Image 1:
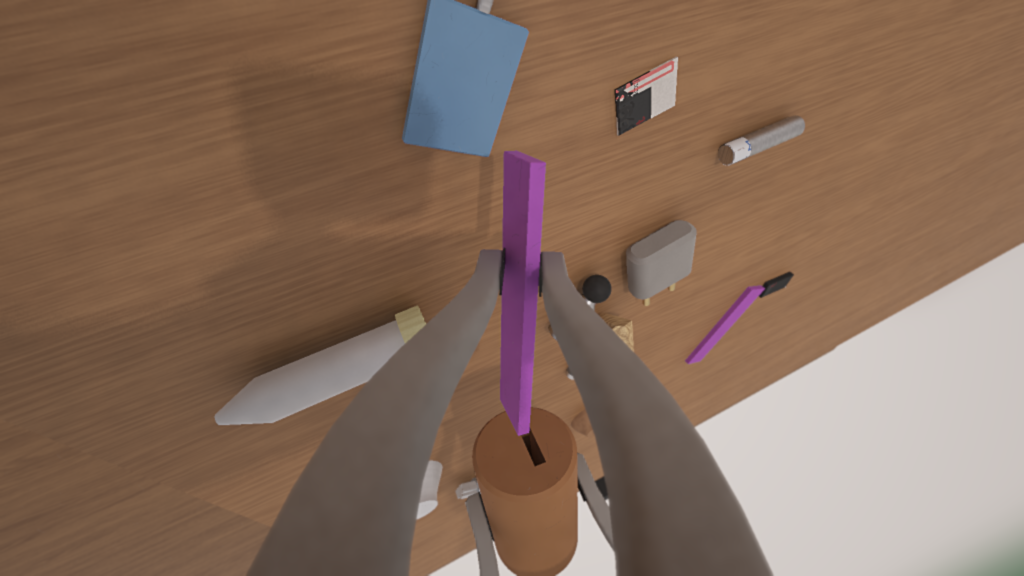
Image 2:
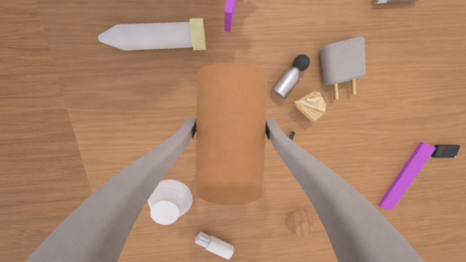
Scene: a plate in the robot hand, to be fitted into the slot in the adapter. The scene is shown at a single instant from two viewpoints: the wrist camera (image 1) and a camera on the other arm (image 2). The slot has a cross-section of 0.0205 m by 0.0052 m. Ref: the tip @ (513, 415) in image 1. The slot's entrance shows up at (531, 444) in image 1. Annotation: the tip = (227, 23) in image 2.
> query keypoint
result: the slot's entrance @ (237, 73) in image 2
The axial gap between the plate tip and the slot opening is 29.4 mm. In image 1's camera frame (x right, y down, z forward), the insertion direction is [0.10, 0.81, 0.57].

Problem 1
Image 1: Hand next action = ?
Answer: Tilt the plate's rear end 8 degrees left and 7 degrees to the near side, pivoting on its tip. Move the plate 5 mm right and 7 mm to the far side. Then guide it straight in.
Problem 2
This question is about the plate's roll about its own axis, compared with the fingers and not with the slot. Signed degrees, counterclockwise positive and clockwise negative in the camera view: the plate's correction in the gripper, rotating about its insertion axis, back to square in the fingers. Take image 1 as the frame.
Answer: -23°
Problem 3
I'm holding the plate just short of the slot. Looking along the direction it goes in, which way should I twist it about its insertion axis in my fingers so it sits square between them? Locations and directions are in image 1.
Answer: Clockwise
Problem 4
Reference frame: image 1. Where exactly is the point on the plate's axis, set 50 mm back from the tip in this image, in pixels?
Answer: (518, 299)
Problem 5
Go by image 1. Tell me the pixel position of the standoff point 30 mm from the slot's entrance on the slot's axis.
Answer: (525, 398)
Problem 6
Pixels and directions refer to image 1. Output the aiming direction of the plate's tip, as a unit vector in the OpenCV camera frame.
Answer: [-0.03, 0.89, 0.46]
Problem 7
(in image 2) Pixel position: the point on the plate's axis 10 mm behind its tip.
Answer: (230, 7)
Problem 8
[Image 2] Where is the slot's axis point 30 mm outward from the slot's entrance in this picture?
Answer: (238, 26)
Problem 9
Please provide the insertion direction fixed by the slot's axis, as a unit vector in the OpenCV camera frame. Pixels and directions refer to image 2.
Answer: [-0.02, 1.00, 0.05]
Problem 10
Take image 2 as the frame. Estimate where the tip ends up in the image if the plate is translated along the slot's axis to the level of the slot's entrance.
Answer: (226, 71)
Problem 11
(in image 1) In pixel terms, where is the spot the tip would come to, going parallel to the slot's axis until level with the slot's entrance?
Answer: (520, 459)
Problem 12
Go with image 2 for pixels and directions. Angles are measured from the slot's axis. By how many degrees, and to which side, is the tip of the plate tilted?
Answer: 9° to the left
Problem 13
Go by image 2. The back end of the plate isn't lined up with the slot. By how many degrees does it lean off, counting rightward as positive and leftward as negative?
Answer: +9°
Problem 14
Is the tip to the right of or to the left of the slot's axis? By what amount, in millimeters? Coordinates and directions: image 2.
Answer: Left, 7 mm
